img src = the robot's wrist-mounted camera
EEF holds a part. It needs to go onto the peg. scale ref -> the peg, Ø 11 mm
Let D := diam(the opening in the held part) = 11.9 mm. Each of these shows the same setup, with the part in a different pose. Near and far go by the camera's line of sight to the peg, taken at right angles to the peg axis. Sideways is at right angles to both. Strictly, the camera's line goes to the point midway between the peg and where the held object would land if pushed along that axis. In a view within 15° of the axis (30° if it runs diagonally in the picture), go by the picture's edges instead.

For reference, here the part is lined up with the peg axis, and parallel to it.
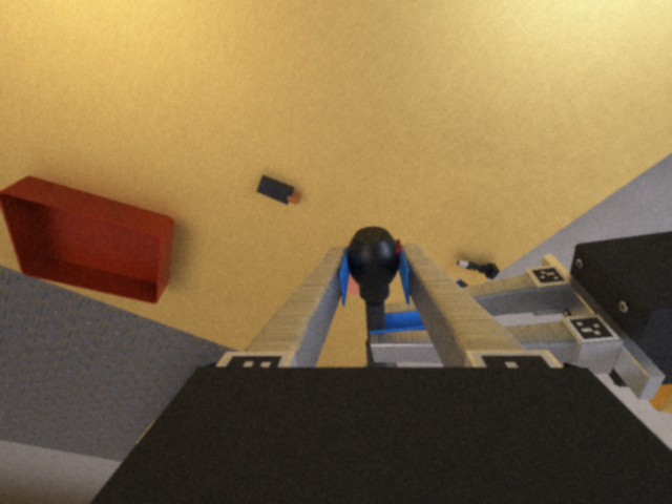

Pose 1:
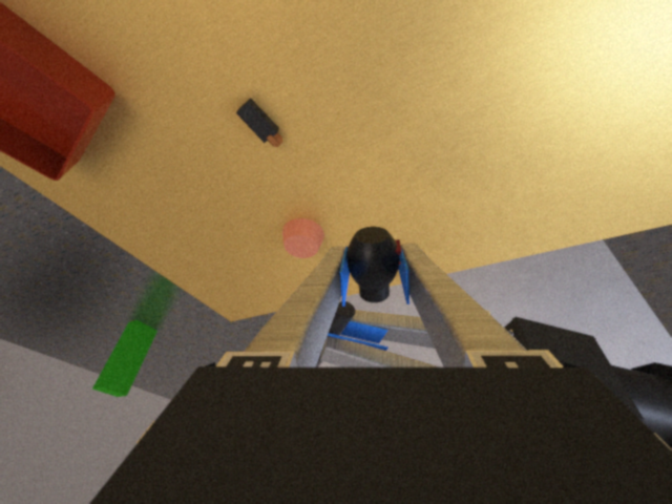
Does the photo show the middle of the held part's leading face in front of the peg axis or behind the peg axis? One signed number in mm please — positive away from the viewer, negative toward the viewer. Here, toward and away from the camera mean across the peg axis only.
8.2
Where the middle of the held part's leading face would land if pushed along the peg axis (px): (363,308)

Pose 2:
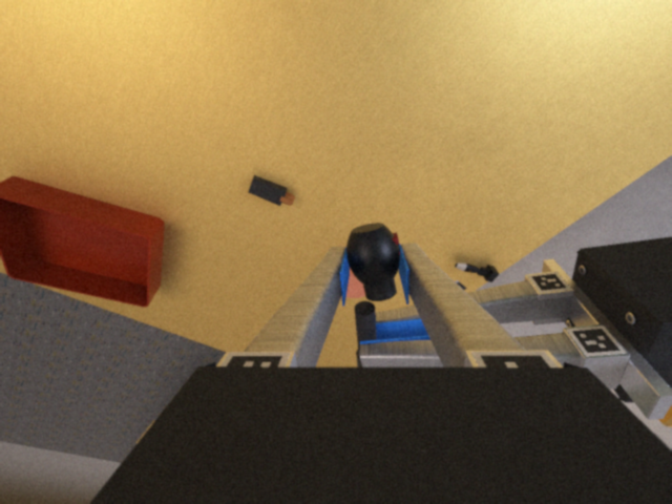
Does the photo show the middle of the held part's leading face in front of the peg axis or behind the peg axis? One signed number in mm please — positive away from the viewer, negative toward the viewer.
6.1
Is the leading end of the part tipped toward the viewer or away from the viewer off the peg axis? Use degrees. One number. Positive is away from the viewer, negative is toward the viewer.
-16
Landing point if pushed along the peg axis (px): (381,299)

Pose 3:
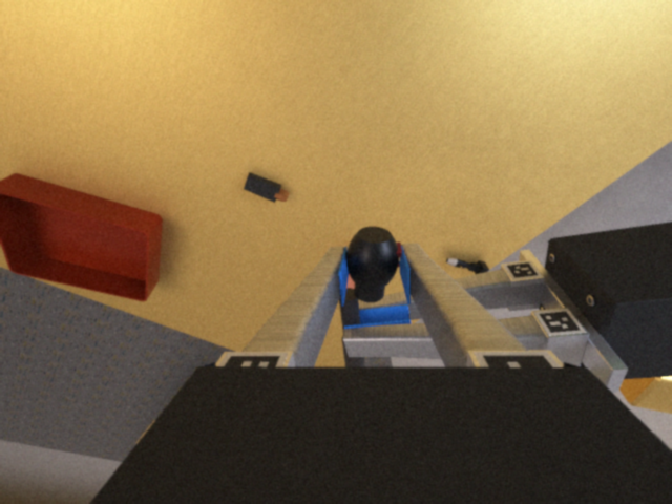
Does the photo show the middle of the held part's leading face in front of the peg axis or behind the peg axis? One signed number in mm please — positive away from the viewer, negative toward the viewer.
-1.5
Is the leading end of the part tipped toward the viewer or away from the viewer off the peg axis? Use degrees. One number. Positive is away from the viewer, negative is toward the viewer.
0
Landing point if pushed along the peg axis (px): (369,294)

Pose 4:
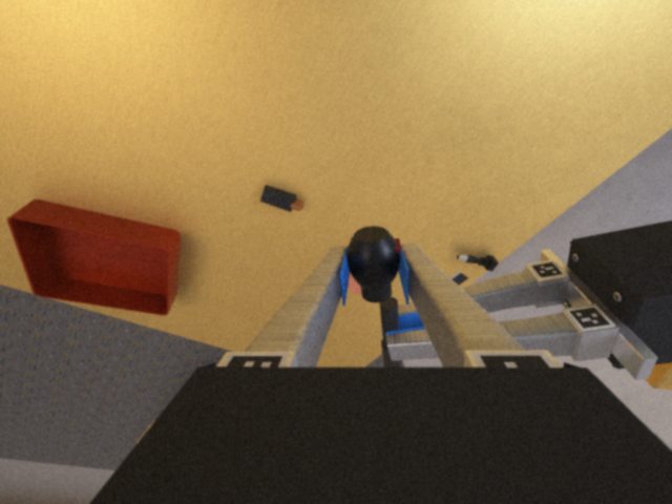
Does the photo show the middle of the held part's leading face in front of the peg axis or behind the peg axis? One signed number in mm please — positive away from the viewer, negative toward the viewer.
-9.1
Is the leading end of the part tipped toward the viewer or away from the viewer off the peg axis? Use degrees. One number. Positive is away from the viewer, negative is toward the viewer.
-2
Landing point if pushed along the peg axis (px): (378,314)

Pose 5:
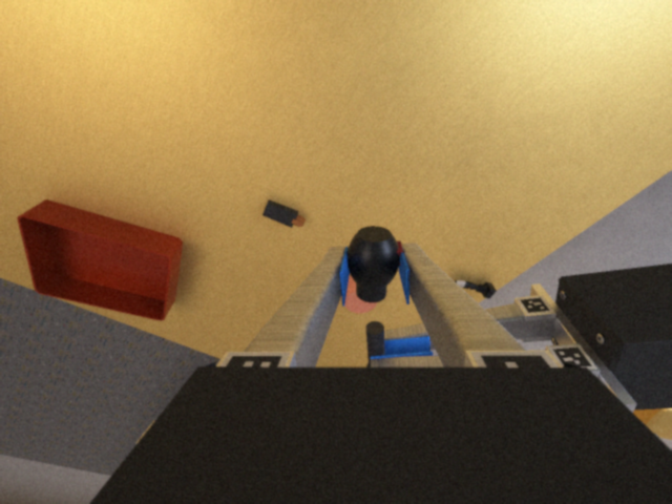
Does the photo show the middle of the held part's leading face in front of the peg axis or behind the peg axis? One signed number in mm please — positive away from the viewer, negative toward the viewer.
-3.2
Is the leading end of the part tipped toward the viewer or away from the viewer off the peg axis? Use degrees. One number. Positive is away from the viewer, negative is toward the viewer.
0
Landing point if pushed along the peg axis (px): (373,331)

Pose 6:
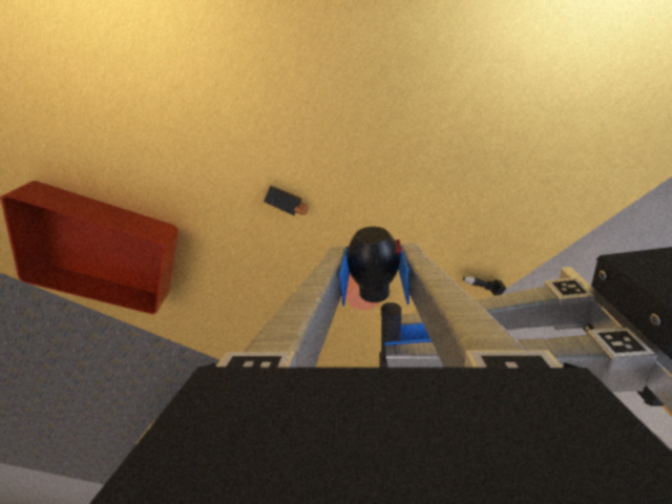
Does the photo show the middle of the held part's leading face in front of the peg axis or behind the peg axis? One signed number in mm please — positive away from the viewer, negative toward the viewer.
6.5
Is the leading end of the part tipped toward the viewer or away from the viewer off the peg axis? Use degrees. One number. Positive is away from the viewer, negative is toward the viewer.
3
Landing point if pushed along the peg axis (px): (374,300)

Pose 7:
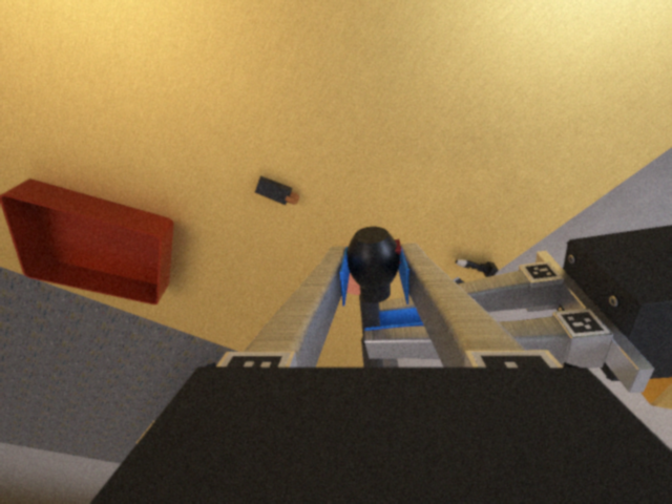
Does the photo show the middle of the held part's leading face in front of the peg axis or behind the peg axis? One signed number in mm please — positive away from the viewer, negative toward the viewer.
-2.3
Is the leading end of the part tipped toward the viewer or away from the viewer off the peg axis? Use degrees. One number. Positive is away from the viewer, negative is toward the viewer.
0
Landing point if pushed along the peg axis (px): (375,298)
